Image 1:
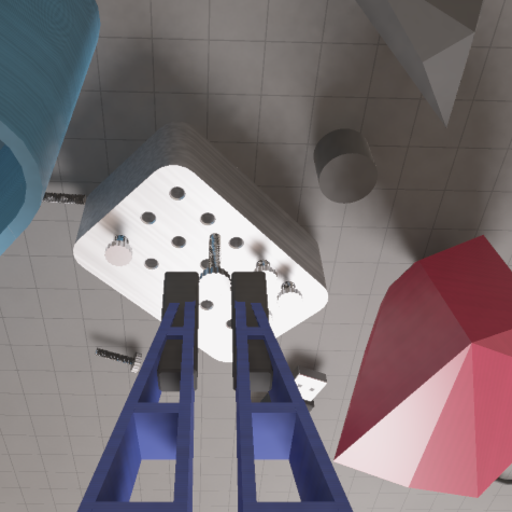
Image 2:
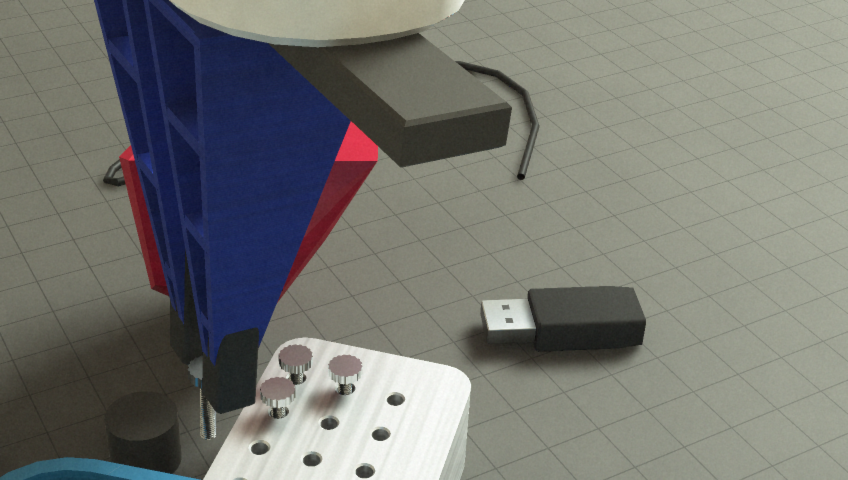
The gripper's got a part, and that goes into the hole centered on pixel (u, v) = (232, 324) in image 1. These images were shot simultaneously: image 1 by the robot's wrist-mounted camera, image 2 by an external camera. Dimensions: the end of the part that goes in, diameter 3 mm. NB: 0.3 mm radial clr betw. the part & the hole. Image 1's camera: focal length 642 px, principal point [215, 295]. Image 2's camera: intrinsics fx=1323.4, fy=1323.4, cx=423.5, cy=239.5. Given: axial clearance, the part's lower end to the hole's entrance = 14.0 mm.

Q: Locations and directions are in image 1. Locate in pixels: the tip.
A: [215, 237]

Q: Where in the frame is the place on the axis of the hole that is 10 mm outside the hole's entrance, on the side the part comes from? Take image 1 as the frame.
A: [232, 348]

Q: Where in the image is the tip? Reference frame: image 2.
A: [208, 434]

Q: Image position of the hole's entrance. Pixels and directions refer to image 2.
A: [395, 398]

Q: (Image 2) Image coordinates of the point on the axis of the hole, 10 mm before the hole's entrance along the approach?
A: [396, 362]

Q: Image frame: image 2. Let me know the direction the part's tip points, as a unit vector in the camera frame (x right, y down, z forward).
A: [-0.09, 0.83, 0.55]

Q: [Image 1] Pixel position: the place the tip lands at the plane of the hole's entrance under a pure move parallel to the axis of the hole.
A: [215, 203]

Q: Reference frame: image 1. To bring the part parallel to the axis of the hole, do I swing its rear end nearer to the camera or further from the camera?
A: Nearer

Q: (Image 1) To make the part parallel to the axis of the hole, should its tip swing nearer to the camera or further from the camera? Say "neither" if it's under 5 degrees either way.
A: neither

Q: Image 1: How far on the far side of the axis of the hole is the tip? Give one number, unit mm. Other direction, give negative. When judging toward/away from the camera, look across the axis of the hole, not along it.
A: -43.6

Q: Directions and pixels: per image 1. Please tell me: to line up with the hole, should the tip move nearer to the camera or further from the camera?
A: Further

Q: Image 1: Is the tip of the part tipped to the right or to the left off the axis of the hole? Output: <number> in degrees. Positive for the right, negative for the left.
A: 0

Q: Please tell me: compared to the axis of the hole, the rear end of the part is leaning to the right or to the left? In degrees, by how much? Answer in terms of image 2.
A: 3 degrees right

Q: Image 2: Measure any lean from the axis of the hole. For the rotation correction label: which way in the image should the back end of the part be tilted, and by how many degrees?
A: Left, 3°
